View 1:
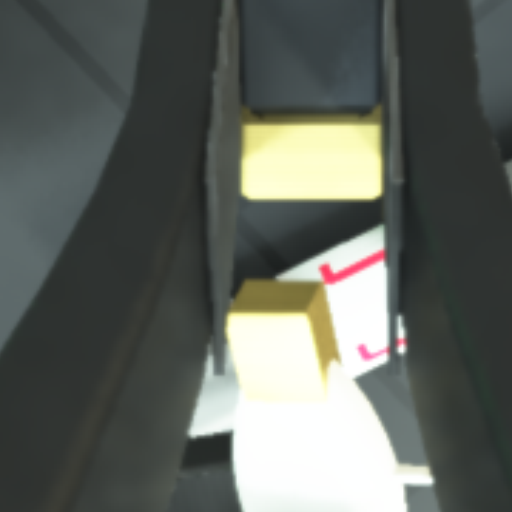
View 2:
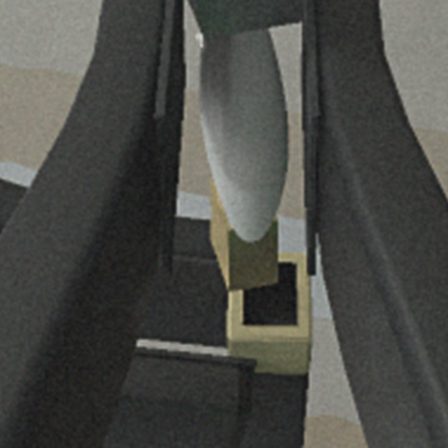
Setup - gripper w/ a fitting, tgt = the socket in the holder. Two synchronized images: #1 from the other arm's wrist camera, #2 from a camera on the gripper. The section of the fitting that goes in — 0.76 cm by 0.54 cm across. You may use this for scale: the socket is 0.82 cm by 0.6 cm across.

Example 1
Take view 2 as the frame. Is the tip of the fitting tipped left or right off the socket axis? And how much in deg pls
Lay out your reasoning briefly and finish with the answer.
Tip at (244, 263)
30 mm back along its center line: (241, 36)
If it were straight, that would be at (249, 78)
The difference has a component of 9.9 px left
At about 10.51 px/mm, that's 9.9 / 10.51 = 0.9 mm
Its tail end leans asin(0.9 / 30) = 2° that way, so its tip points right
Answer: right, 2°
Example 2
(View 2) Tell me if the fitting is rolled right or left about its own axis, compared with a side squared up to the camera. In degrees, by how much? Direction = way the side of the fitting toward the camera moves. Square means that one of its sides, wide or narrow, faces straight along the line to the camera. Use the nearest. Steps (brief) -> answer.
Across its tip, its midline runs from (220, 268) to (268, 258)
Square to the camera, that would run from (219, 263) to (269, 263)
So it's rolled about 15° right
Answer: right, 15°
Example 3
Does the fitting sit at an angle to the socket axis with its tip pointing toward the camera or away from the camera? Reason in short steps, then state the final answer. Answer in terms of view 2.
If it were straight, the fitting would be seen about 34° from end-on
It's seen about 45° from end-on
Its tail end leans 45 - 34 = 11° away from the camera, so its tip points toward the camera
Answer: toward
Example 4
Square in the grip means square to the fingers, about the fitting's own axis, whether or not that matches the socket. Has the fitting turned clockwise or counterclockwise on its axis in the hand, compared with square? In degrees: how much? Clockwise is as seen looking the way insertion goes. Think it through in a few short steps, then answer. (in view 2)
Across its tip, its midline runs from (220, 268) to (268, 258)
Square in the fingers, that would run from (219, 263) to (269, 263)
So it's rolled about 16° counterclockwise
Answer: counterclockwise, 16°
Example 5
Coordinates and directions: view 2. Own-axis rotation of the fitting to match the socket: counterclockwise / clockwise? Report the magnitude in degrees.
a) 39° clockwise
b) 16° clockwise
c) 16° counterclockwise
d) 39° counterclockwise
b
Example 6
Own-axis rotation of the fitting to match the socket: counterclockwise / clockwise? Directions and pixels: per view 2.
clockwise
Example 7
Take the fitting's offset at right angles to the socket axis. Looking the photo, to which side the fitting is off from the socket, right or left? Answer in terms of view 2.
Left
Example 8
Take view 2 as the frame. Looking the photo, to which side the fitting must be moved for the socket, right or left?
Right
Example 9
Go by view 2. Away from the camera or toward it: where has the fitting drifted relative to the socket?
Toward it
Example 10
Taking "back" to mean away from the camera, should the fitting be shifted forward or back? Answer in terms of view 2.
back
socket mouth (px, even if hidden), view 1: (312, 170)
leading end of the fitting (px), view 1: (274, 297)
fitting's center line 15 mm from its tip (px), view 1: (308, 440)
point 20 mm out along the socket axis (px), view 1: (313, 366)
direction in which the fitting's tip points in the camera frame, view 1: [-0.19, -0.93, -0.31]
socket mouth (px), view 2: (270, 293)
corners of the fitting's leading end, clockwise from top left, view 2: (211, 243), (258, 234), (278, 283), (229, 293)
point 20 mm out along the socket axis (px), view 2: (275, 185)
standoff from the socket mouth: 10.7 mm
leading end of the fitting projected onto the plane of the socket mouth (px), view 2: (242, 318)
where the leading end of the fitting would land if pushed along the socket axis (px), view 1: (272, 189)
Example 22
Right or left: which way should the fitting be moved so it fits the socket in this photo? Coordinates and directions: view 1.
right
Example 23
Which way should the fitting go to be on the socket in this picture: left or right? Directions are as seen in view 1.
right
